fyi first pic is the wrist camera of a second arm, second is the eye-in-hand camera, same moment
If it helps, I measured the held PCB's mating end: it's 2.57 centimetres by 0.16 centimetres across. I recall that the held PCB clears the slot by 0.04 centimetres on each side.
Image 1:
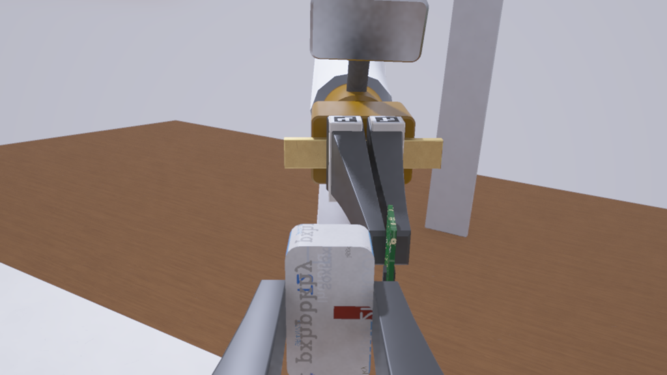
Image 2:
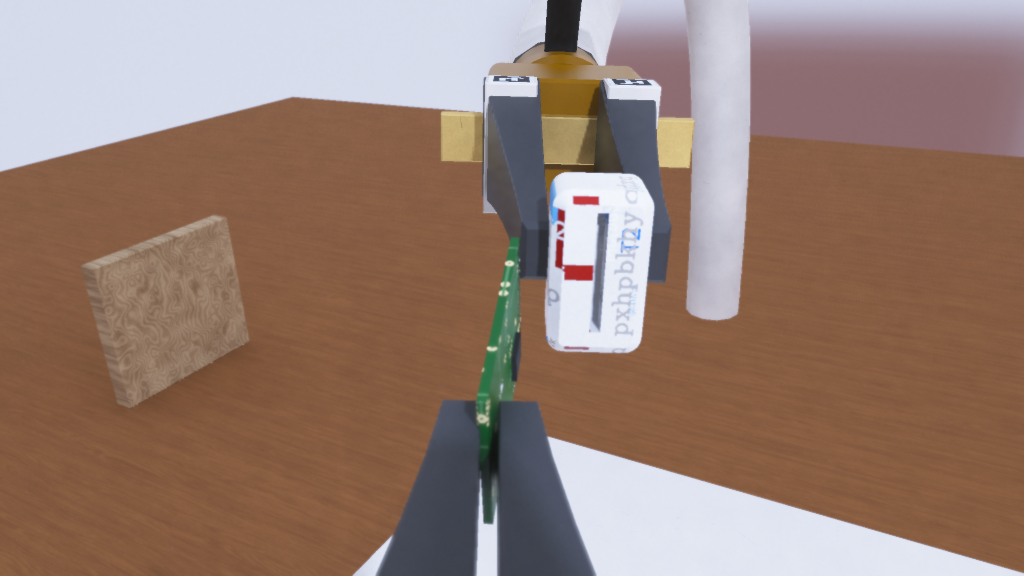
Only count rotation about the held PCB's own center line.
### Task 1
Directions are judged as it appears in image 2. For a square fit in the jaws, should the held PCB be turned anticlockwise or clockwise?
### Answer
clockwise
